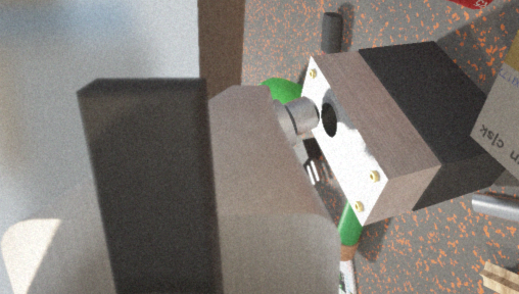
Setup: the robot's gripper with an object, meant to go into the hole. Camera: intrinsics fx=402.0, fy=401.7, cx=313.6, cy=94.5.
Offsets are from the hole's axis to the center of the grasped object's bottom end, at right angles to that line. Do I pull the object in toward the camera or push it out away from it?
Pull it in toward the camera, 6 mm.
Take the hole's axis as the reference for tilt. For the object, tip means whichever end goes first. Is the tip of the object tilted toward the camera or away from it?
toward
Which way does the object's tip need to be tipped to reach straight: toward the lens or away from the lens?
Away from the lens, by 4.3°.
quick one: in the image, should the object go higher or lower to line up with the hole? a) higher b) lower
b
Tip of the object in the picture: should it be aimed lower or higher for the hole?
lower
